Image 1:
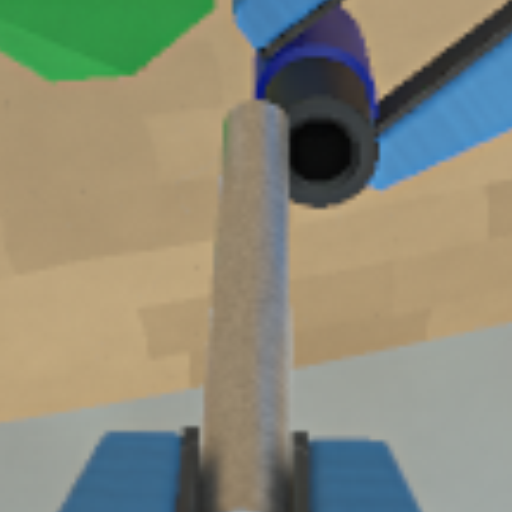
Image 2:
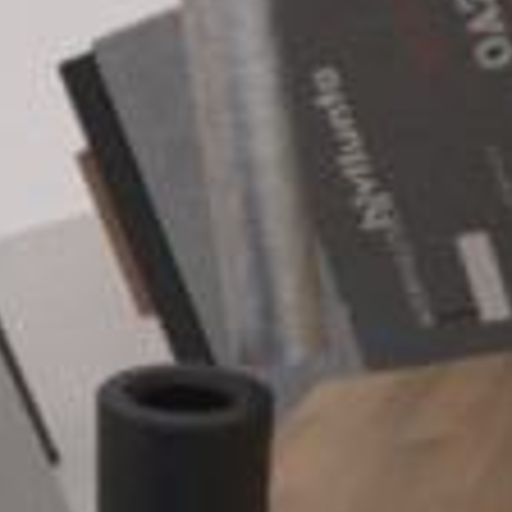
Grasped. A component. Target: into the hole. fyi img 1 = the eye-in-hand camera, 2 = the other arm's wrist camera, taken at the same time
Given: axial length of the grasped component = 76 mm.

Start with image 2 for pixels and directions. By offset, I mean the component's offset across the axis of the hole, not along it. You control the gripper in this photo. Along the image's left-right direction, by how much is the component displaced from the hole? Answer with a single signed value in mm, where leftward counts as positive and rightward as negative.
-10 mm

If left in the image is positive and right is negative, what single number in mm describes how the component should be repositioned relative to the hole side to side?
+10 mm

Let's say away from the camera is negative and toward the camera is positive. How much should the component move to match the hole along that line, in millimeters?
+5 mm

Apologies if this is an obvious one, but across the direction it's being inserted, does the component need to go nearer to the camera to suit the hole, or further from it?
nearer

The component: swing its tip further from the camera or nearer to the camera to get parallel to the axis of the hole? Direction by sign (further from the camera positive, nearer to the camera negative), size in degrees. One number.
8

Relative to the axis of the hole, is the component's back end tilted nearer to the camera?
no

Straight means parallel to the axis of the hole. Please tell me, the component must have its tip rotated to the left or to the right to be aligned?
To the left.
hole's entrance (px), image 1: (319, 154)
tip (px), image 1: (256, 128)
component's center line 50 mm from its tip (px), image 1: (248, 368)
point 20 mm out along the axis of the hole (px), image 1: (324, 208)
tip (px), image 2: (282, 355)
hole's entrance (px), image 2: (185, 391)
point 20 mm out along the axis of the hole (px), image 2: (191, 192)
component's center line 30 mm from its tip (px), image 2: (238, 61)
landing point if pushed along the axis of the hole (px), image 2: (281, 378)
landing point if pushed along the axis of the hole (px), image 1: (256, 122)

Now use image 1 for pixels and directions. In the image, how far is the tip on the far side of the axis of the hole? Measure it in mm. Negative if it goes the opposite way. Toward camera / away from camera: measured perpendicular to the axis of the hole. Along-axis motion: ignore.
-5

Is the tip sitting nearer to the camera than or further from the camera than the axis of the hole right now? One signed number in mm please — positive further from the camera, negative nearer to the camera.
-5
